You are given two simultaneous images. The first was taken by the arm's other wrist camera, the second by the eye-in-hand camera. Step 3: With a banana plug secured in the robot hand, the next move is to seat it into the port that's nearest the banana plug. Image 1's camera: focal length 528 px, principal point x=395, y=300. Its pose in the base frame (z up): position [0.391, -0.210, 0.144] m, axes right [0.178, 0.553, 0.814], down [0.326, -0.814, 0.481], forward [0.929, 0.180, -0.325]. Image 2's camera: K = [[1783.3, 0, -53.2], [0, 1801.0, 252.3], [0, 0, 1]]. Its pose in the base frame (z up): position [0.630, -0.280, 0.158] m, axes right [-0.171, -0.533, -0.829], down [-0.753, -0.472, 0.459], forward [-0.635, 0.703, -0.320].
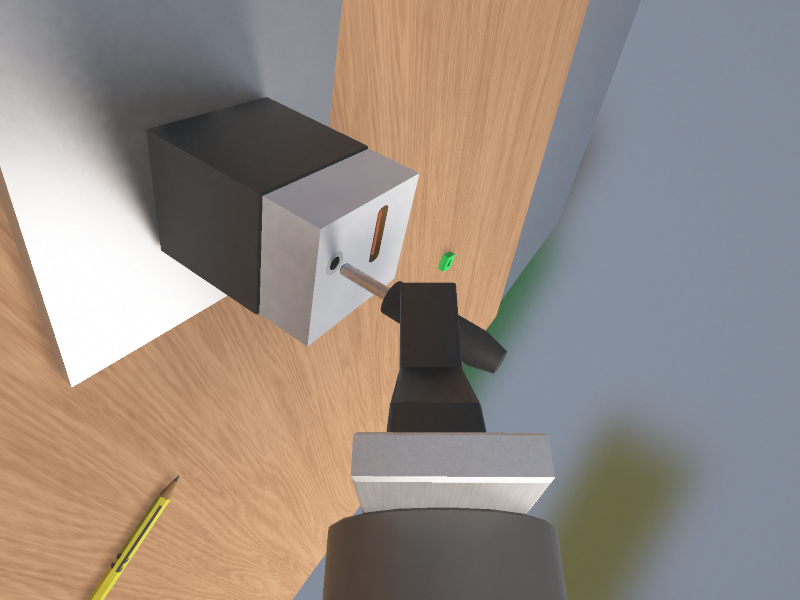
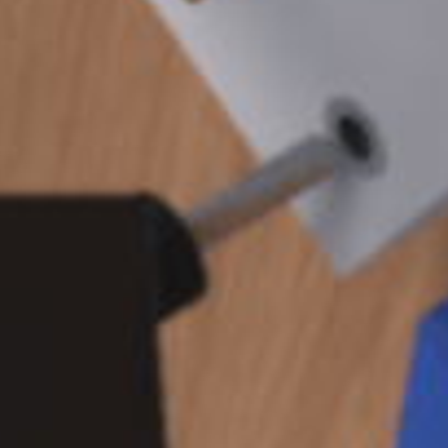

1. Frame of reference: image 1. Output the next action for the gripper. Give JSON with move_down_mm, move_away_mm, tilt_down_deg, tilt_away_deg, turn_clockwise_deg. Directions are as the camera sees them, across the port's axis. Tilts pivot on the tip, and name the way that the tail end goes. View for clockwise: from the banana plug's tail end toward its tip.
{"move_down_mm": 0.1, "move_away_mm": -0.2, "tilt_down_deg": 0, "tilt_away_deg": 0, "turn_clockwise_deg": 0}
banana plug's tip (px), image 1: x=342, y=267
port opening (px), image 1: x=334, y=263
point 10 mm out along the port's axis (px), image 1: x=361, y=279
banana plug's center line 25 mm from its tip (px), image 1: x=411, y=309
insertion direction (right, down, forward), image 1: [-0.81, -0.48, 0.32]
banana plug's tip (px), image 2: x=328, y=151
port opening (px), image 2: x=354, y=138
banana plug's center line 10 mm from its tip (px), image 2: x=240, y=203
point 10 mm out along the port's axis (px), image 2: x=267, y=189
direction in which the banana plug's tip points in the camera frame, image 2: [0.82, -0.46, 0.32]
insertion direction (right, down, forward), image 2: [0.83, -0.46, 0.32]
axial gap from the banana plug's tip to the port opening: 3 mm
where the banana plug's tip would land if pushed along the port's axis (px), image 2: x=354, y=136
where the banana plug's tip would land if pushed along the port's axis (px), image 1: x=335, y=263
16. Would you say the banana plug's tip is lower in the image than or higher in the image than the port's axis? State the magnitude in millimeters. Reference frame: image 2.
0 mm
